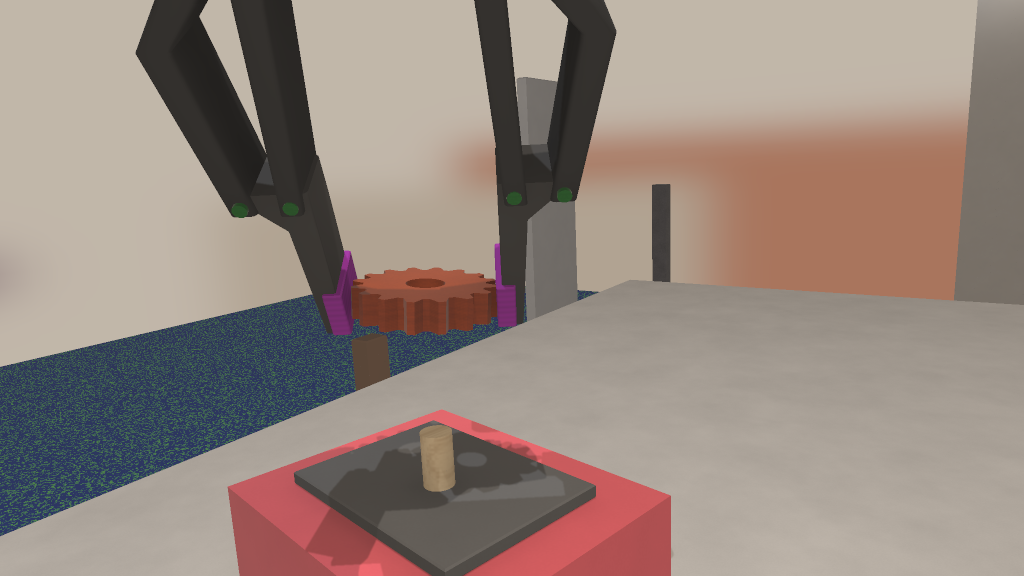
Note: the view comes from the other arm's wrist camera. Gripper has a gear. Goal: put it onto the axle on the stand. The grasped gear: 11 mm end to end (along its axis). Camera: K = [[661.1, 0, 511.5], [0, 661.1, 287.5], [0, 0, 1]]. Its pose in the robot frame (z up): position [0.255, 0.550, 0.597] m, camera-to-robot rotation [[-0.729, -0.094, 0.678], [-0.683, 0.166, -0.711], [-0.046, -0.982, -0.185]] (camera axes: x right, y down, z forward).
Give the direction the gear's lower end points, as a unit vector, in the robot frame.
[0.09, 0.01, -1.00]
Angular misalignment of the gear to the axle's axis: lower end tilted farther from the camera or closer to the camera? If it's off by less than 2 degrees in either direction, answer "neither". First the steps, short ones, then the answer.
If it were straight, the gear would be seen about 78° from end-on
It's seen about 74° from end-on
Its rear end leans 78 - 74 = 4° closer to the camera, so its lower end points farther from the camera
Final answer: Farther
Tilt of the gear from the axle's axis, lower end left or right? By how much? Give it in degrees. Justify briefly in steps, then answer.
Lower end at [425, 312]
10 mm back along its center line: [425, 286]
If it were straight, that would be at [423, 286]
The difference has a component of 1.8 px right
At about 2.77 px/mm, that's 1.8 / 2.77 = 0.6 mm
Its rear end leans asin(0.6 / 10) = 3° that way, so its lower end points left
Final answer: 3 degrees left
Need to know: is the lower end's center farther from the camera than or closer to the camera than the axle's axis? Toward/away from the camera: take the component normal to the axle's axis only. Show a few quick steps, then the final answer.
Lower end at [425, 312], axle at [435, 431]
Gap along the axis ≈ 45.4 mm
Pushed straight on, it lands at [433, 428]
Its miss has a component of 2.7 px farther from the camera
Scale that way ≈ 1.02 px/mm
Offset = 2.7 / 1.02 = 2.6 mm
Final answer: Farther
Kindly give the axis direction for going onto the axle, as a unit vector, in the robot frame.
[0.00, 0.00, -1.00]
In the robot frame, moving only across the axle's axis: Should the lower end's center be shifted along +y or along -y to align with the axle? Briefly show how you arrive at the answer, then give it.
Move right ≈ 0.6 mm, along [-0.63, -0.78, 0.00]
Move farther from the camera ≈ -2.6 mm, along [0.78, -0.63, 0.00]
y: 0.6 × -0.78 + -2.6 × -0.63 = 1.2 mm
Final answer: +y
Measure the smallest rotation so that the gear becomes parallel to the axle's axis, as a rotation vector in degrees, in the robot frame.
[0, 5, 0]
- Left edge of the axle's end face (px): [419, 433]
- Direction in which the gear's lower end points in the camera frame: [-0.03, 0.97, 0.24]
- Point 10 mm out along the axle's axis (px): [433, 406]
